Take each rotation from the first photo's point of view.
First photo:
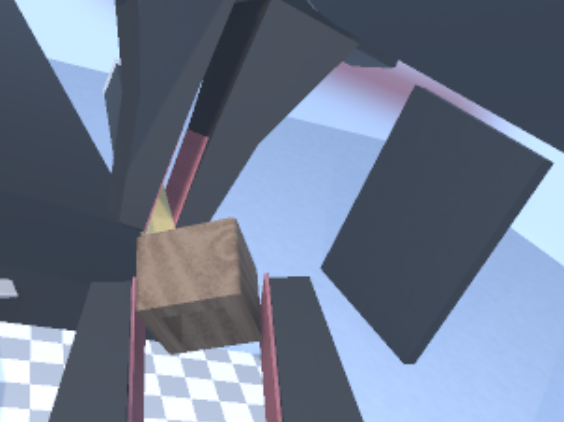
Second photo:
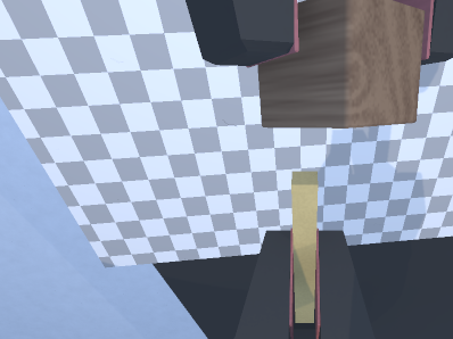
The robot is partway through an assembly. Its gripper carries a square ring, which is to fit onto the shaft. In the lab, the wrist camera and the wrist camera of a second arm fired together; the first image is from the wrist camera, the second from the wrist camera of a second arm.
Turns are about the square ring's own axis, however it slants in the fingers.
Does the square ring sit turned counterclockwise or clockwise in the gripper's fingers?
counterclockwise
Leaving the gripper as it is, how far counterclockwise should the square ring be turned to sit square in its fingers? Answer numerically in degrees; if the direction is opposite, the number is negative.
-16
